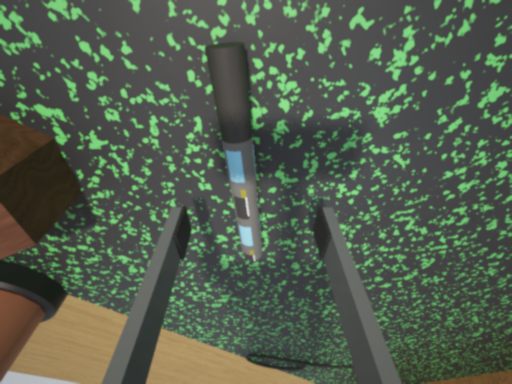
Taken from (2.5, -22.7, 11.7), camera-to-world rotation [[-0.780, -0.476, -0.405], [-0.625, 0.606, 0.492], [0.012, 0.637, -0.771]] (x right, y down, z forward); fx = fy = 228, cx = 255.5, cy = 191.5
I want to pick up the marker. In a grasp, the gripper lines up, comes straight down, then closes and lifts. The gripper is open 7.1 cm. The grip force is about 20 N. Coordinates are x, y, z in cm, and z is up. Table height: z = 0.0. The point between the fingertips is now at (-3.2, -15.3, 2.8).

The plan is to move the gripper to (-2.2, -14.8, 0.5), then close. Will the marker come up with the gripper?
Yes

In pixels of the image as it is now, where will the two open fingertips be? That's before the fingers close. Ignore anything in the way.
(177, 189) and (290, 189)

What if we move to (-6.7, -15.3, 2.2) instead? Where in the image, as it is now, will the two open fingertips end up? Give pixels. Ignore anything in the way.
(239, 234) and (349, 234)

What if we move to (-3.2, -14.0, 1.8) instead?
(182, 218) and (295, 218)
